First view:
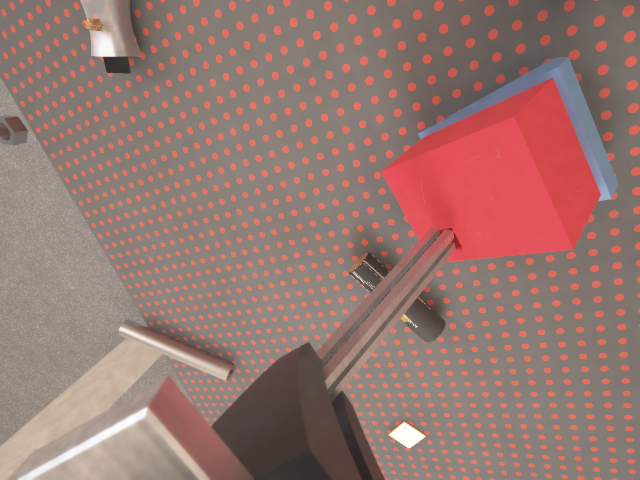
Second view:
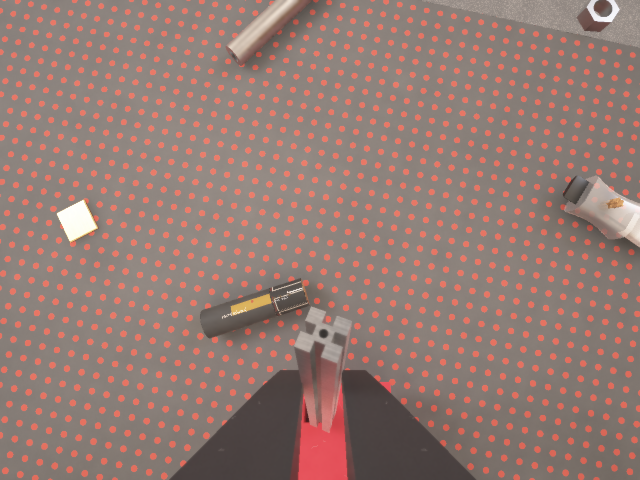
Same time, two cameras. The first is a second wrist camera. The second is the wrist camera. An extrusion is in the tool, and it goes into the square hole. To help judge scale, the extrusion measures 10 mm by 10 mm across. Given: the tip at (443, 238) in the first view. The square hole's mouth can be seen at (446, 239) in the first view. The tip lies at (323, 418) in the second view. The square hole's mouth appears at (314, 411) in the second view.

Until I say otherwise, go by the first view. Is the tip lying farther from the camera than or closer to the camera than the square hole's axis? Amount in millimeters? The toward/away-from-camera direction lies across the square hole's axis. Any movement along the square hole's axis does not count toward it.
6 mm closer

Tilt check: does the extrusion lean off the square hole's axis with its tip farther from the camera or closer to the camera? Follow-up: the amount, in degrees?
0 degrees

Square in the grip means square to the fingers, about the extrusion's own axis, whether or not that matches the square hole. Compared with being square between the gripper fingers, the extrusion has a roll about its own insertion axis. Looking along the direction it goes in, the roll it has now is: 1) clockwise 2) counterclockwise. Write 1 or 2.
1

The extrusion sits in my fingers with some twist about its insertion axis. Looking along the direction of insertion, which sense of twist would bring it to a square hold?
Counterclockwise

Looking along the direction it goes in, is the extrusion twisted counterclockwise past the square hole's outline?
No.

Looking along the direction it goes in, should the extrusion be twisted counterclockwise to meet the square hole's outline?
Yes.
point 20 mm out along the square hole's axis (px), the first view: (424, 265)
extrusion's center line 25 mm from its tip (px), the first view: (413, 272)
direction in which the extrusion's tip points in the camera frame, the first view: [0.65, -0.55, 0.53]
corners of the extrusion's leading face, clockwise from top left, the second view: (317, 404), (336, 412), (329, 432), (310, 424)
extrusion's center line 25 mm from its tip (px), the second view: (323, 409)
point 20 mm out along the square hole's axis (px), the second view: (314, 403)
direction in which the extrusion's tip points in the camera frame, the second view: [0.00, 0.56, 0.83]
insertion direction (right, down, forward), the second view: [0.00, 0.56, 0.83]
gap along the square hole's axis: 6 mm
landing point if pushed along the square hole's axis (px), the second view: (323, 420)
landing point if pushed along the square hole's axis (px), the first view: (450, 230)
